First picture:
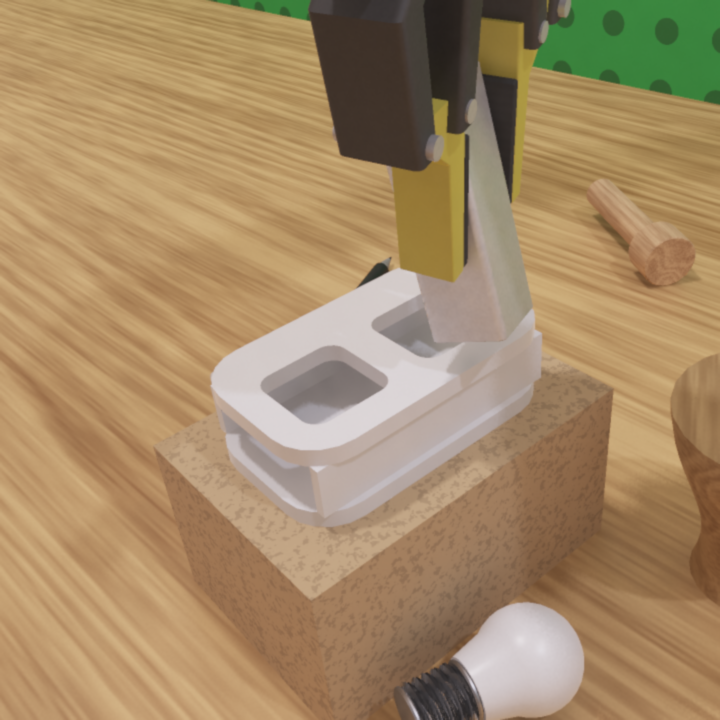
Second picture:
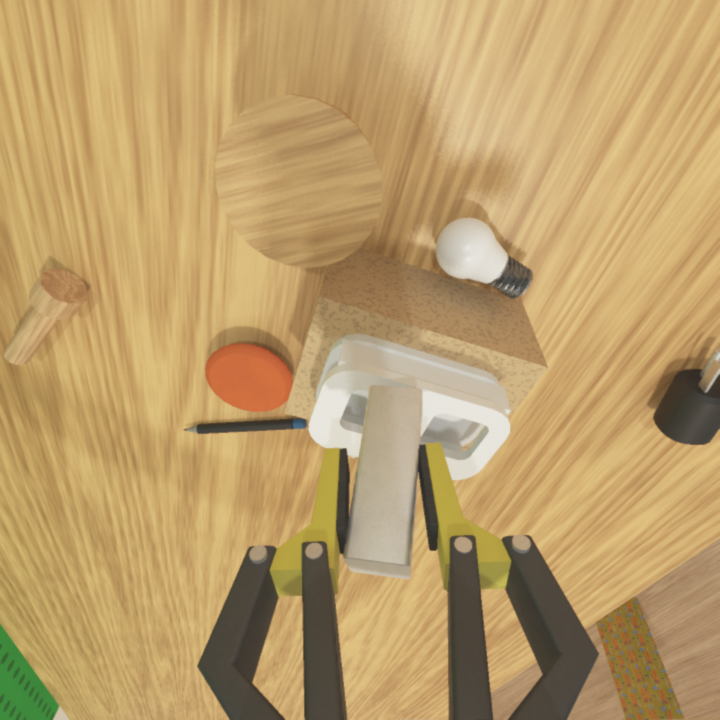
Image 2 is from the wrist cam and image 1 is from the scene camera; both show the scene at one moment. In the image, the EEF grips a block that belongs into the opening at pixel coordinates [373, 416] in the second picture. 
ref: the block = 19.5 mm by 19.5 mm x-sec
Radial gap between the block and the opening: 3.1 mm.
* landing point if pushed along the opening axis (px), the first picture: (484, 359)
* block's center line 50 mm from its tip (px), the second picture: (381, 536)
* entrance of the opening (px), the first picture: (430, 322)
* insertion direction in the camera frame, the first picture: [0.09, 0.81, 0.58]
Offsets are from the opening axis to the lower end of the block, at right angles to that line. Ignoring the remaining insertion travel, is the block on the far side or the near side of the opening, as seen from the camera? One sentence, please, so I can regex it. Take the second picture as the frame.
It is on the near side.
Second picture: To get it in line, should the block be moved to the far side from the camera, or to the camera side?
To the far side from the camera, 20.3 mm.
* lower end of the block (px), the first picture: (483, 324)
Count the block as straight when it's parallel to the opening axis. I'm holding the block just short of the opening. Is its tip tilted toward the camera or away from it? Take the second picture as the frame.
Toward the camera.
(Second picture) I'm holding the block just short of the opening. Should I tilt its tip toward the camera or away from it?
Away from the camera.
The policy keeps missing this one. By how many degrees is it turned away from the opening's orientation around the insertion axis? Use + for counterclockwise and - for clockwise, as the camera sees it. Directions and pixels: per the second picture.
22.1°
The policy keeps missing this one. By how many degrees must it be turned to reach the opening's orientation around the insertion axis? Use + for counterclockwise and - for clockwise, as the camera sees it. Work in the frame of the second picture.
-22.1°
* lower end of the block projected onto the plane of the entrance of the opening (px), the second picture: (396, 381)
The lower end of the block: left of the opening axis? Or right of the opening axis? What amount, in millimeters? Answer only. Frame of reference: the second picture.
right, 8.9 mm
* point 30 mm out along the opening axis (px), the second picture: (369, 473)
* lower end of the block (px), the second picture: (396, 400)
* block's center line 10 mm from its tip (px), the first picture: (474, 286)
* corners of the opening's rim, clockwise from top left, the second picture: (353, 387), (413, 404), (391, 442), (336, 427)
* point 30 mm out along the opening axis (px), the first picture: (425, 221)
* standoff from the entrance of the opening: 10.6 mm
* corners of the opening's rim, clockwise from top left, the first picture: (363, 324), (433, 286), (499, 320), (428, 362)
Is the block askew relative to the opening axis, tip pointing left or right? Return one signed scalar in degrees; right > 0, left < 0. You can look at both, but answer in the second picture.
4.1
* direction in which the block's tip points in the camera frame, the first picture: [0.27, 0.88, 0.38]
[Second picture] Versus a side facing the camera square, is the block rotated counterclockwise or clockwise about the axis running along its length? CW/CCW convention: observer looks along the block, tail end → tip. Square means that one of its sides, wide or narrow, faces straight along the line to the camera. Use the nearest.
counterclockwise
